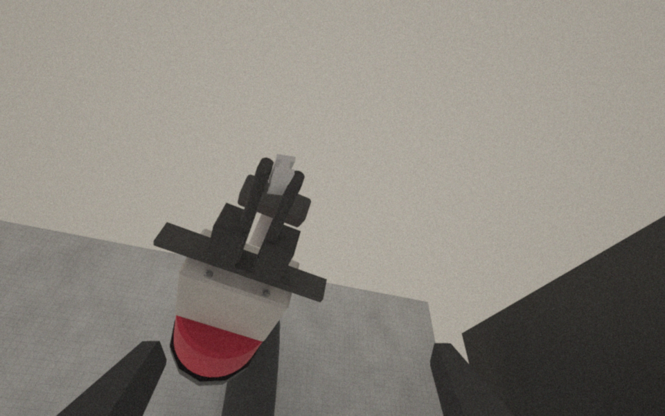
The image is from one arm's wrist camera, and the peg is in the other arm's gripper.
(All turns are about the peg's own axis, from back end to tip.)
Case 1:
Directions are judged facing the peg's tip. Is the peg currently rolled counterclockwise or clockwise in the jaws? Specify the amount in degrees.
16.1° counterclockwise
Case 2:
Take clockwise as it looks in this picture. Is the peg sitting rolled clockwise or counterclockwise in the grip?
counterclockwise
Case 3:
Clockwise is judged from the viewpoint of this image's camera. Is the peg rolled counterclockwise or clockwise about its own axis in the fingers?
counterclockwise
